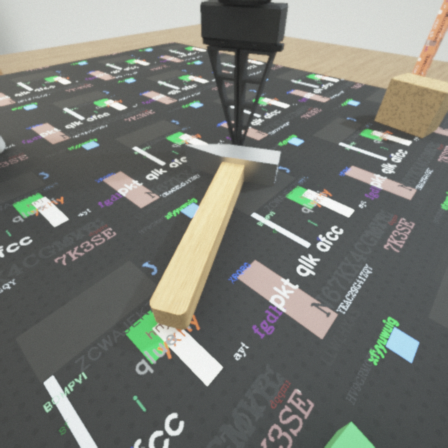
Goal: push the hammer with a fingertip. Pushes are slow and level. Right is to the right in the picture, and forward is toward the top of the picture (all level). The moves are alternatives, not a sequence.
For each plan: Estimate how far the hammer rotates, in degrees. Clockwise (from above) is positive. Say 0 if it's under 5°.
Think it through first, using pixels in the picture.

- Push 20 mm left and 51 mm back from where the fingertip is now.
Center of mass: [236, 168]
Path: [237, 146] to [221, 166]
Looking along the push, its line passes 21 mm right of the center of mass.
Pushing on the right turns it counterclockwise.
Answer: -11

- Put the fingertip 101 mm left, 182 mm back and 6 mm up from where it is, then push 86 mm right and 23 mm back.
Center of mass: [236, 168]
Path: [122, 245] to [228, 268]
Looking along the push, its line passes 138 mm right of the center of mass.
Pushing on the right turns it counterclockwise.
Answer: -19
